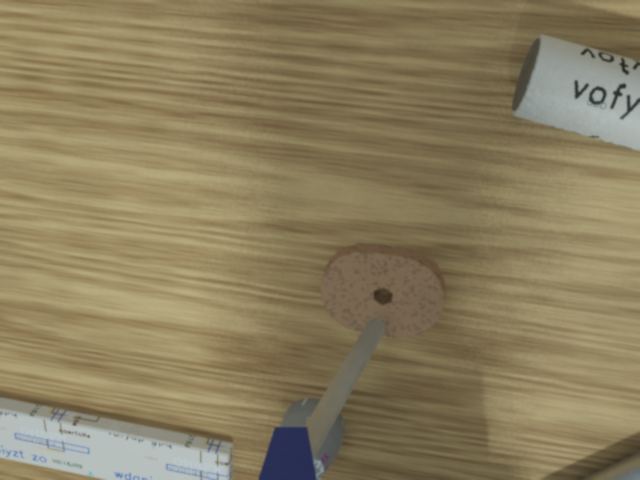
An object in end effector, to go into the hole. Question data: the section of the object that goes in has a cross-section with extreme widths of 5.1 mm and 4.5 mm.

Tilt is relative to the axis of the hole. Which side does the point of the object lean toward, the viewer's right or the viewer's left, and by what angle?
The viewer's right, 11.4°
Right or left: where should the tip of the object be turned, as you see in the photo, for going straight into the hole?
left
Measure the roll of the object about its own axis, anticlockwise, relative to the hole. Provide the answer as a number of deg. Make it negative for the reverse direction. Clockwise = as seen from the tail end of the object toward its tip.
3.0
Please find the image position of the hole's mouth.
(382, 297)
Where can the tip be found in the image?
(377, 325)
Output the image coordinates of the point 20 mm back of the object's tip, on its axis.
(351, 369)
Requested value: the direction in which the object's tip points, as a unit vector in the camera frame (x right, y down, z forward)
[0.38, -0.45, 0.81]
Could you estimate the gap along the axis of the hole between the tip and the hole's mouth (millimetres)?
13.2
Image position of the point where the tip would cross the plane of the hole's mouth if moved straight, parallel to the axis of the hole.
(382, 297)
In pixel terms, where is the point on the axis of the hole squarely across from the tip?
(377, 324)
